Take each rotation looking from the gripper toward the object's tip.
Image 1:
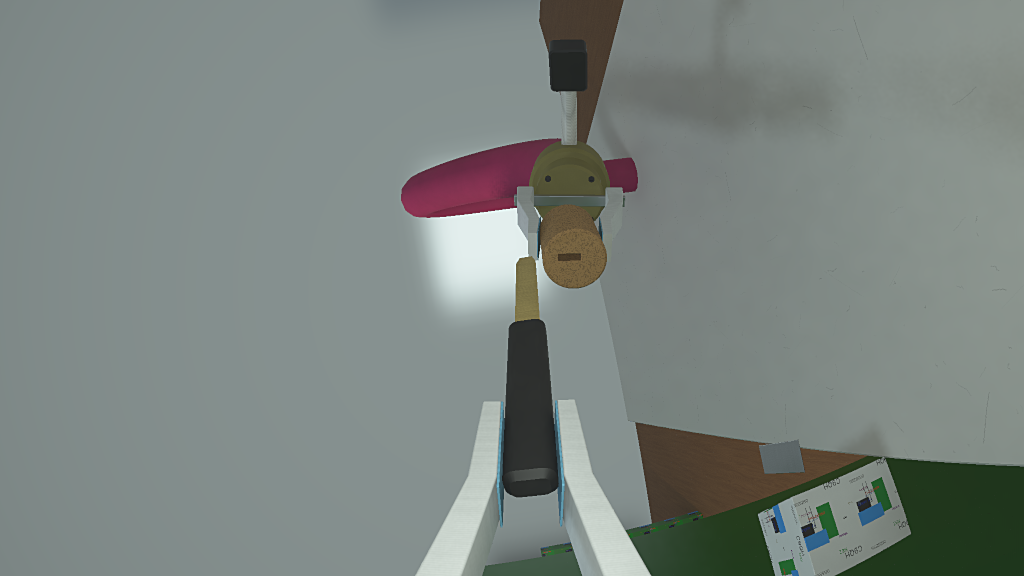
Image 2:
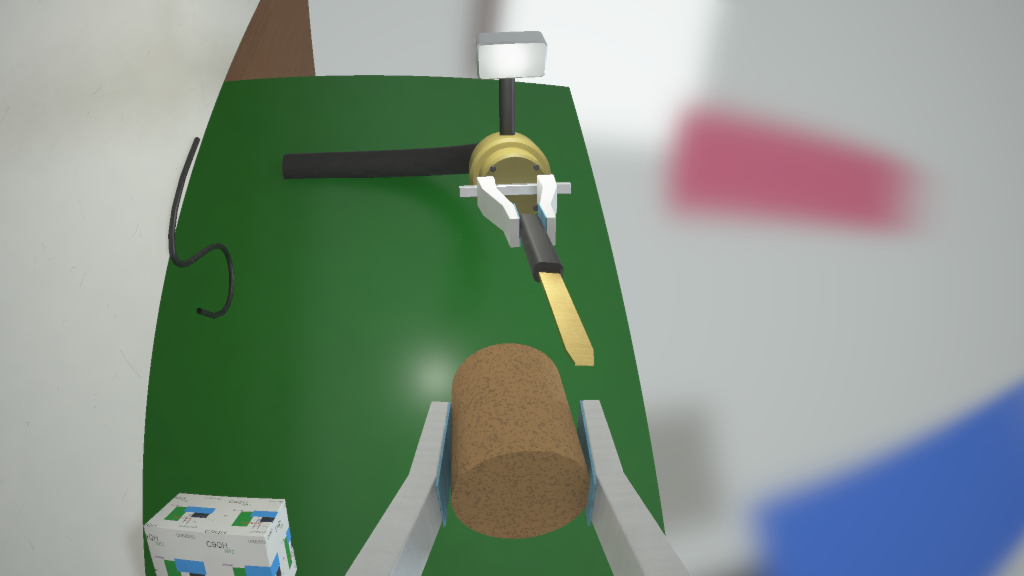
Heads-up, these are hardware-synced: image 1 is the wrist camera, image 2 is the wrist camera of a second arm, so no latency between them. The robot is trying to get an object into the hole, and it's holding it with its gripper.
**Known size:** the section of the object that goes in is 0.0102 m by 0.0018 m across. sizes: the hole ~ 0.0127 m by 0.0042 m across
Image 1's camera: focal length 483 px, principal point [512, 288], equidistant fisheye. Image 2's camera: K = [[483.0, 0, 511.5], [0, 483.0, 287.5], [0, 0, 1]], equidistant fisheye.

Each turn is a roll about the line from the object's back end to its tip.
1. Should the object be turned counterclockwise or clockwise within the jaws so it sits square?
Clockwise
